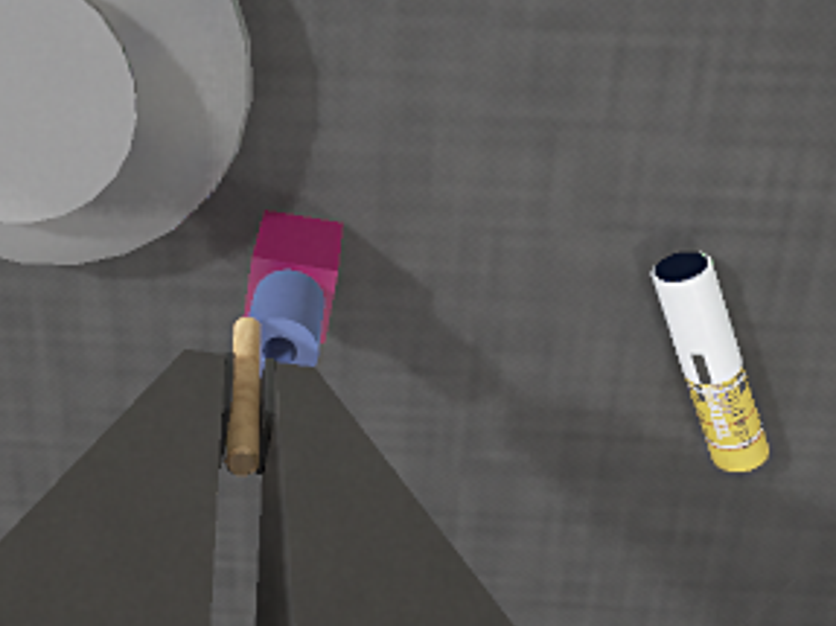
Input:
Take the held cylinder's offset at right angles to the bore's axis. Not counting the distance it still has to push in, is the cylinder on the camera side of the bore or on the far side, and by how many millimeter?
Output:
On the camera side, 4.0 mm.
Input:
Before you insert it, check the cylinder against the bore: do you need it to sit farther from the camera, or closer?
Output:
Farther
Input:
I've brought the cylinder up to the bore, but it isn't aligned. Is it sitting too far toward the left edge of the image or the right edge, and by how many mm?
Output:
The left edge, 5.7 mm
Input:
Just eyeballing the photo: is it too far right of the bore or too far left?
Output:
It's too far left.
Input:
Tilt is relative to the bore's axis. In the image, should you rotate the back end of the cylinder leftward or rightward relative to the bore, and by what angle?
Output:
Leftward, 5°
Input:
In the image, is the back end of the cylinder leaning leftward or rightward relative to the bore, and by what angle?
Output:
Rightward, 5°
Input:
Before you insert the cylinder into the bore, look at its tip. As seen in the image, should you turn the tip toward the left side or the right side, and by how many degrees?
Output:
The right side, 5 degrees
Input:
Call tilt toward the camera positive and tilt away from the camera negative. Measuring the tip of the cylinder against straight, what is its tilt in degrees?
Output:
-6°
